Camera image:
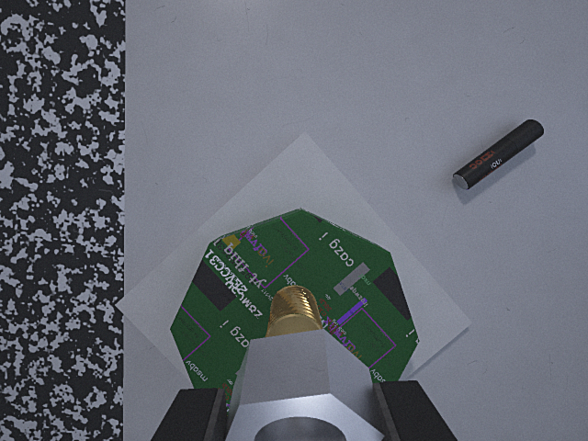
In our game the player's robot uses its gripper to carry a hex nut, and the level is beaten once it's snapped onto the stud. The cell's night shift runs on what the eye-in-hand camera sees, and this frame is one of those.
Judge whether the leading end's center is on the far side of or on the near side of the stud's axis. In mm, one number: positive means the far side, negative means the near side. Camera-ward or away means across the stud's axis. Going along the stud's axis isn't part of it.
0.7
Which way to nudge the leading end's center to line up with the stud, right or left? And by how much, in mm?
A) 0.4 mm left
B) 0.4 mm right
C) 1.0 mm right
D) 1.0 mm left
D
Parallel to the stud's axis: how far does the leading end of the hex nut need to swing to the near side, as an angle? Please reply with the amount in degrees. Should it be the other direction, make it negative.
-21.1
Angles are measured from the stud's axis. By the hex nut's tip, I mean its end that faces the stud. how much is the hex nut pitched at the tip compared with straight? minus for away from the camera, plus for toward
+21.1°
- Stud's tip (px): (295, 343)
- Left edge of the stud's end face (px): (267, 344)
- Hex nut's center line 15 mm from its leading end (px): (300, 435)
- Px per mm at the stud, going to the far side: 3.0
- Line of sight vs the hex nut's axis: 52.9°
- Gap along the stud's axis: 17.2 mm
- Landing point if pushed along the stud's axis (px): (298, 345)
